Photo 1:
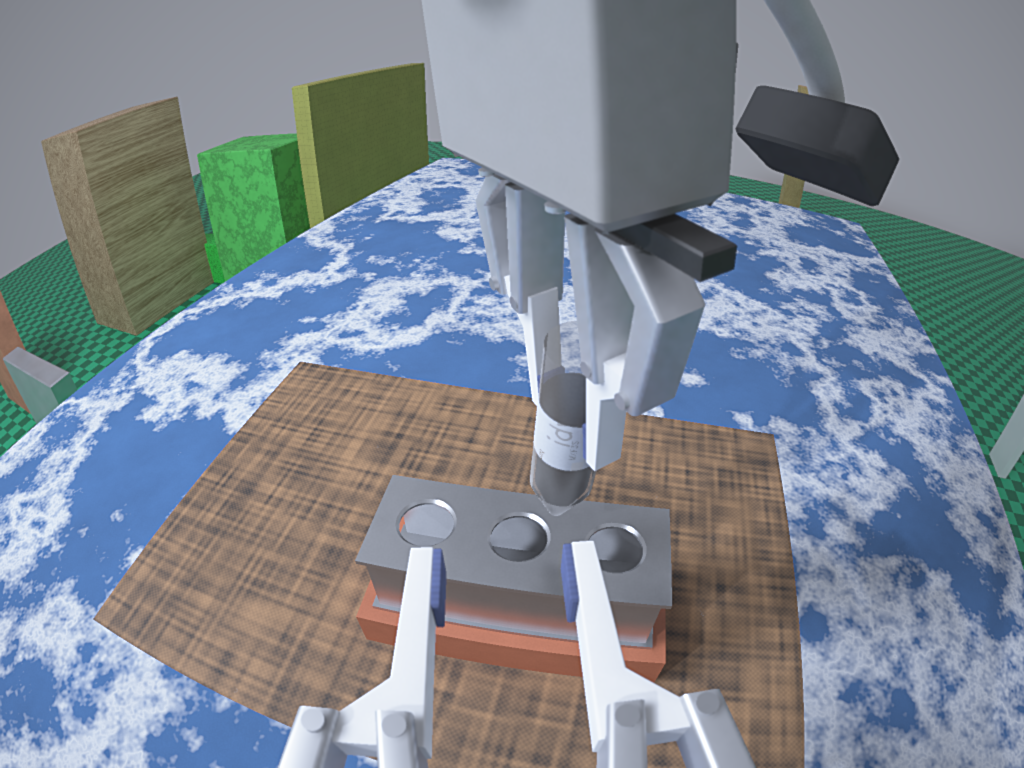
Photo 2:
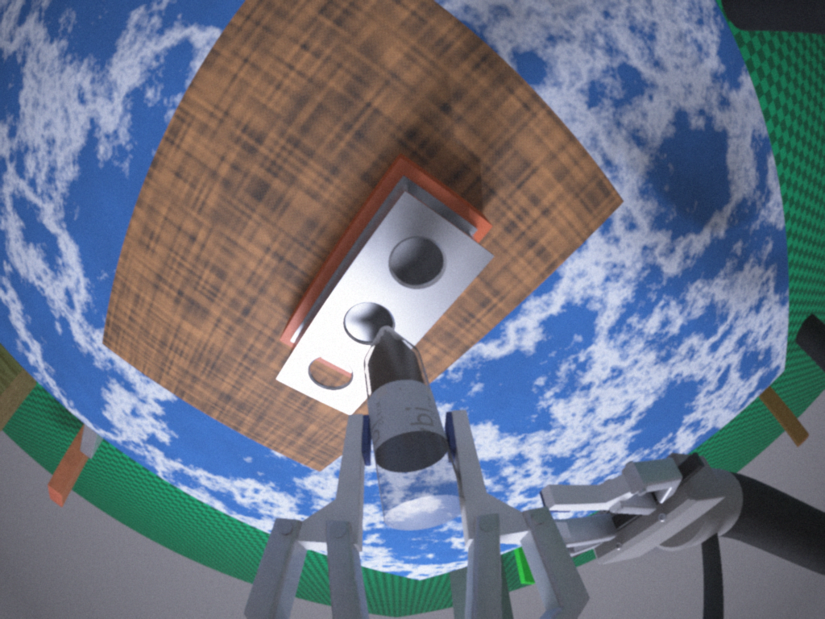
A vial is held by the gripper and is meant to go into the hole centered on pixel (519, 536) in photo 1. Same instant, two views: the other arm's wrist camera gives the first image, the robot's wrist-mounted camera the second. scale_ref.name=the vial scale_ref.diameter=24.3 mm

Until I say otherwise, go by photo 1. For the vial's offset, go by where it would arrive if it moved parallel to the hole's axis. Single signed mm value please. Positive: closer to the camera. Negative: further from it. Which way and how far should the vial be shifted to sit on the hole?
-2.6
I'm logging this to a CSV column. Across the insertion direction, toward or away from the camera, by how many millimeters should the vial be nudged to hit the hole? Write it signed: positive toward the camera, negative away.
-2.6
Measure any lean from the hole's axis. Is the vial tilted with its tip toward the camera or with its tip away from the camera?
It's tilted 8° with its tip away from the camera.
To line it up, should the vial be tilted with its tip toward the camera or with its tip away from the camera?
Tilt it 8° with its tip toward the camera.
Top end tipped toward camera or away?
toward
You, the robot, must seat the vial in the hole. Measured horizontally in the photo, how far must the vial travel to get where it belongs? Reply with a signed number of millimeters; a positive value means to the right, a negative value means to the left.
-15.2 mm
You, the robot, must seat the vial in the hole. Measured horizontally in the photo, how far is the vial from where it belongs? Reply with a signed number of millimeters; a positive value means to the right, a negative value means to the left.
+15.2 mm
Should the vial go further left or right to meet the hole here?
left
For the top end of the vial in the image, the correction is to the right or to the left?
left
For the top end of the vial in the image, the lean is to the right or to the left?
right
